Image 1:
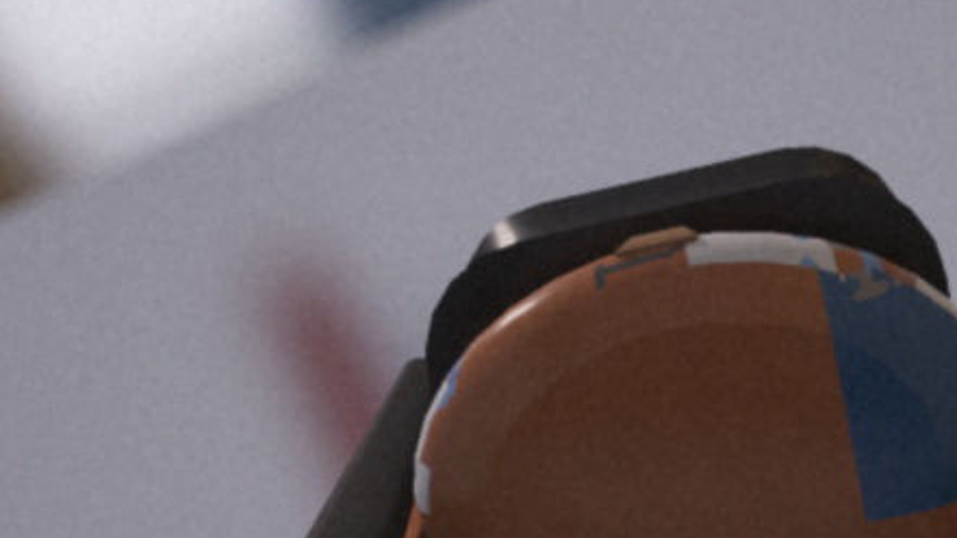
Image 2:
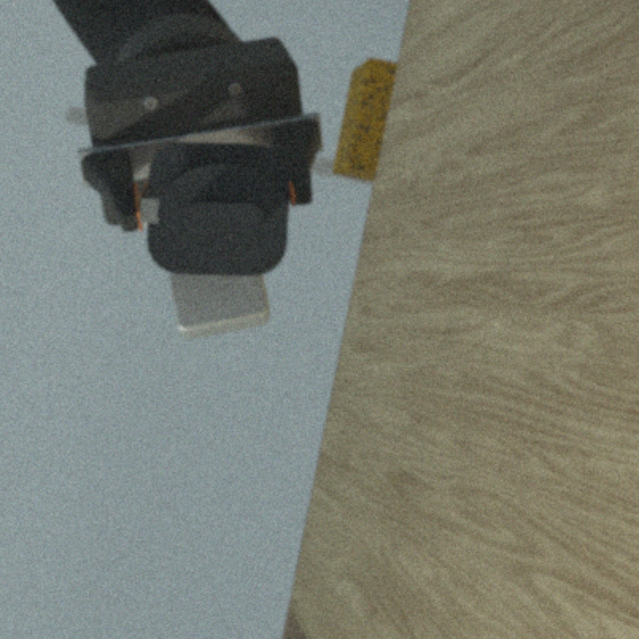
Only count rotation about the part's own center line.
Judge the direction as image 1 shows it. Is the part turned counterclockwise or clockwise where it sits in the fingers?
Counterclockwise
